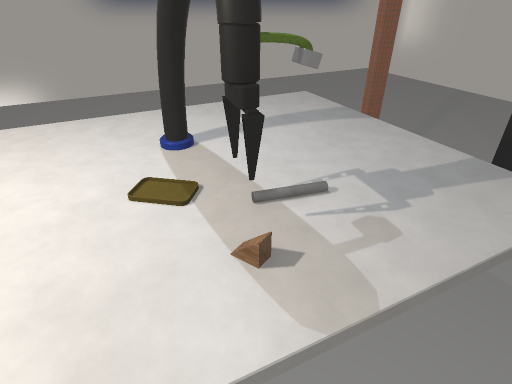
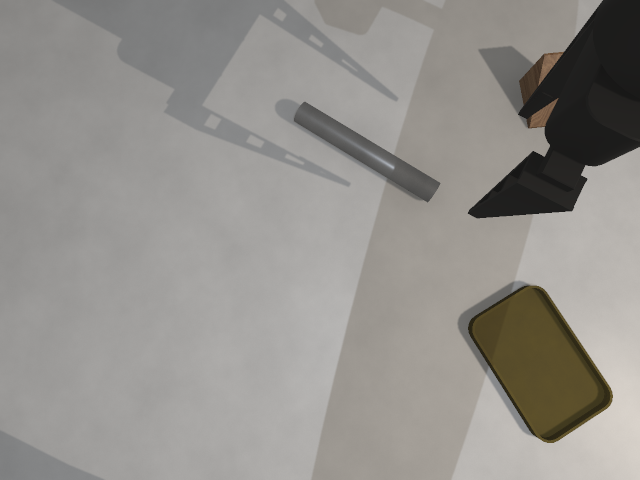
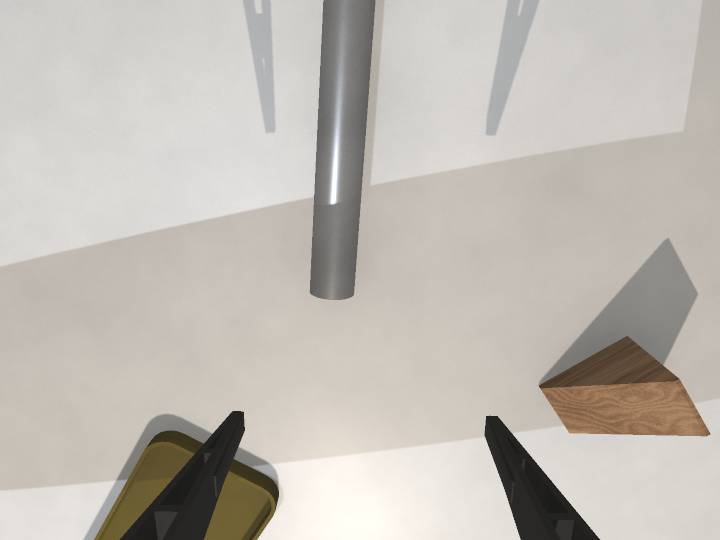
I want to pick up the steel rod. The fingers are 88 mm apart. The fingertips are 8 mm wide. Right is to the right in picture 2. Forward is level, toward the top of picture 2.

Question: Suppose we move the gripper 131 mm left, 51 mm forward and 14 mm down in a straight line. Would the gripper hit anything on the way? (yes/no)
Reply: no
